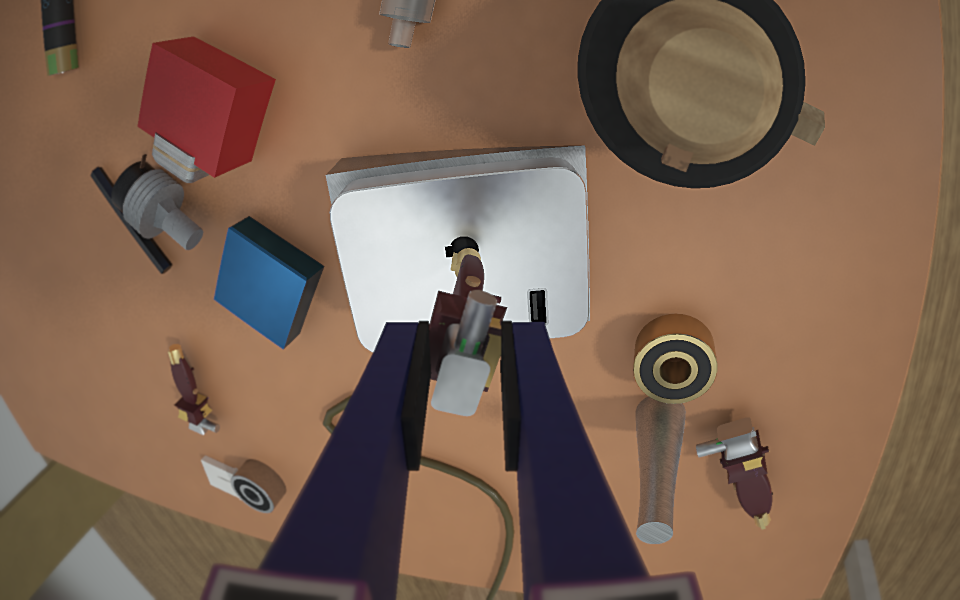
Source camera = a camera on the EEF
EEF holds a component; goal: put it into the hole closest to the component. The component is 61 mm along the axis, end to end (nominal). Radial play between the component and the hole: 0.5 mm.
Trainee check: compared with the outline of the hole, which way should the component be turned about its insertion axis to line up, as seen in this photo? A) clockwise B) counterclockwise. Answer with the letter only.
B
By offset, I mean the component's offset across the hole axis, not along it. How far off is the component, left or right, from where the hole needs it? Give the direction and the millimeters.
1 mm right
